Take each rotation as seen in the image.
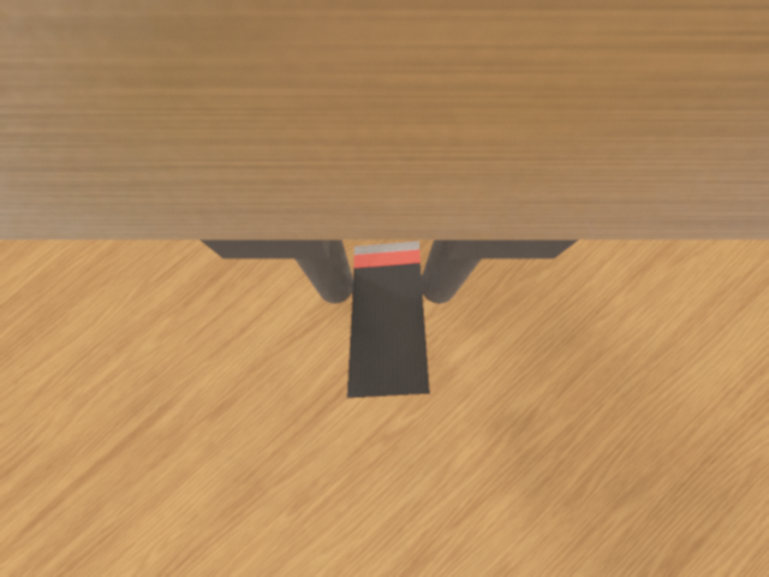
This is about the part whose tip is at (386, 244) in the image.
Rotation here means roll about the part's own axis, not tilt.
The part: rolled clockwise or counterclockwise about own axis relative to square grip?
Counterclockwise
